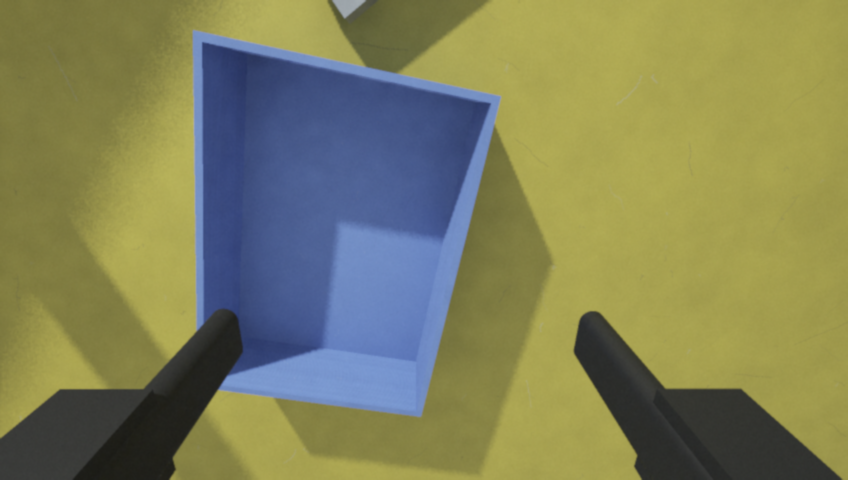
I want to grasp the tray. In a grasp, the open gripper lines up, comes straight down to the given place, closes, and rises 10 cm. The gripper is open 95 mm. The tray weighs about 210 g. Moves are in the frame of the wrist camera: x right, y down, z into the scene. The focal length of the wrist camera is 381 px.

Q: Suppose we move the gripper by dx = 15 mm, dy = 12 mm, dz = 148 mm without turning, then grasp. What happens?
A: It's held firmly, and lifts cleanly.

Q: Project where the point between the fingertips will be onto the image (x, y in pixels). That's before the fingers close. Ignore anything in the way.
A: (441, 296)

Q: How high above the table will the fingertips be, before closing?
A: 24 mm

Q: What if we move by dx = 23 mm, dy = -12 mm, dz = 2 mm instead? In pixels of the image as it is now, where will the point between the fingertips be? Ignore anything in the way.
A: (490, 288)

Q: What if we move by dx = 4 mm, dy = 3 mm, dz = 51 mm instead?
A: (424, 309)

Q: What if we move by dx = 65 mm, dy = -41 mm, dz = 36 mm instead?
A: (585, 200)

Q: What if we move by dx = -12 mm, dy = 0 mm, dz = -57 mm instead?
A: (305, 435)
